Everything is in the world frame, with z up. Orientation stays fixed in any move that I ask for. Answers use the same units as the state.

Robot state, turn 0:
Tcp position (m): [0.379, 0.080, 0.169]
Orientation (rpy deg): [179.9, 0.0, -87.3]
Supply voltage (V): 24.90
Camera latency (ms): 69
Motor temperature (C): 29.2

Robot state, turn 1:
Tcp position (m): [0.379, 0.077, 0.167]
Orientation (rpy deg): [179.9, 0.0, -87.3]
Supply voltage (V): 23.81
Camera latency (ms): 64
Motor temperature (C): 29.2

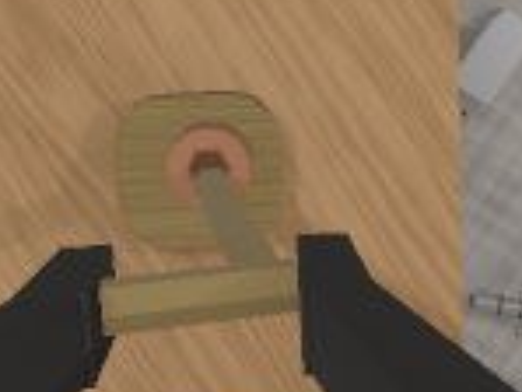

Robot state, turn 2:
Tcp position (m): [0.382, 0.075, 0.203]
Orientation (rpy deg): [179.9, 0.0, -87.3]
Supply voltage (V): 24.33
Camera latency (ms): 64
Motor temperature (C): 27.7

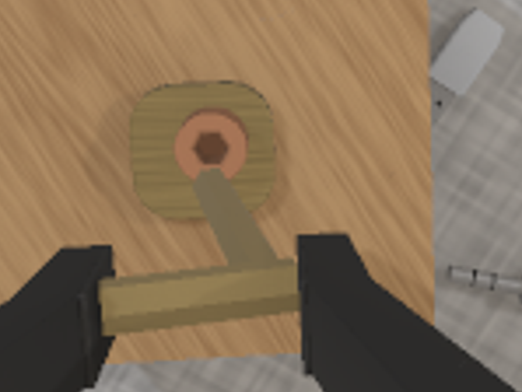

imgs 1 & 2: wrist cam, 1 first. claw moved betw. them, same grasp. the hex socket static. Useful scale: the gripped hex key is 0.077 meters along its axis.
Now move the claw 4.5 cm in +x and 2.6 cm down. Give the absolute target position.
[0.427, 0.075, 0.177]

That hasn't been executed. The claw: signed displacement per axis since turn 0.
[0.003, -0.005, 0.034]
